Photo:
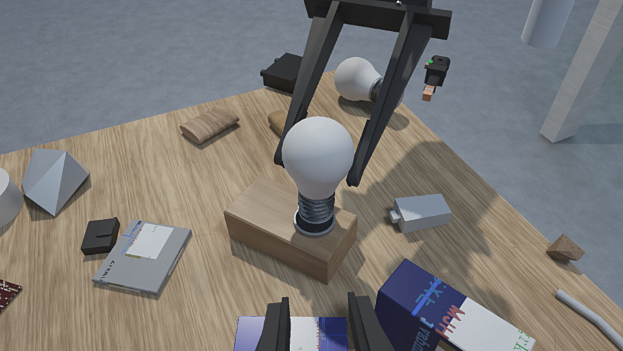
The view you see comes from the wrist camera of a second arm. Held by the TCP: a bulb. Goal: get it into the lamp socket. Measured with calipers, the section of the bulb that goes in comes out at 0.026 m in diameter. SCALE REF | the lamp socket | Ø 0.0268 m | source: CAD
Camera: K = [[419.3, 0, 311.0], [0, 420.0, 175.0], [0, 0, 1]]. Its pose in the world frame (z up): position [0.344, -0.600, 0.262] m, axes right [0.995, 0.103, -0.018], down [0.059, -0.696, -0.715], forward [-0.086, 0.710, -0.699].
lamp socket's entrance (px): [314, 217]
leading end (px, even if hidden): [315, 211]
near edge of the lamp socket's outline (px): [314, 232]
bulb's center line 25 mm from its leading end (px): [316, 186]
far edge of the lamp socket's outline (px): [314, 203]
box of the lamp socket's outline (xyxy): [295, 203, 333, 232]
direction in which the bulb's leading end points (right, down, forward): [-0.02, 0.72, 0.69]
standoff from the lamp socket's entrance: 1.1 mm
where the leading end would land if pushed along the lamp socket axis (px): [315, 212]
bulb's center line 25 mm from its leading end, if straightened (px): [315, 186]

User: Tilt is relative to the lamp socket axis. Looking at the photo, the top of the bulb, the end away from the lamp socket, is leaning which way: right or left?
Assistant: right

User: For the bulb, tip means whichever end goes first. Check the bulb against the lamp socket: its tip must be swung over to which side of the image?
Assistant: Right

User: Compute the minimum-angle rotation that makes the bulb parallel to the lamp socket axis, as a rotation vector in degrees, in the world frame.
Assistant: [1, -2, 0]

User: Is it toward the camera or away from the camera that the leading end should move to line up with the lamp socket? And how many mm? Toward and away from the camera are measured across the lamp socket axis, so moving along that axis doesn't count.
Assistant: 5.1 mm toward

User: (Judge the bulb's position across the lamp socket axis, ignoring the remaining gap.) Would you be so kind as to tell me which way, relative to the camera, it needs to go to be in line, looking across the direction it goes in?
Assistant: Toward the camera

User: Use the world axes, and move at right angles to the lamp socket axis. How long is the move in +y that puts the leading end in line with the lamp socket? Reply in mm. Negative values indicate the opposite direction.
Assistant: -5.2
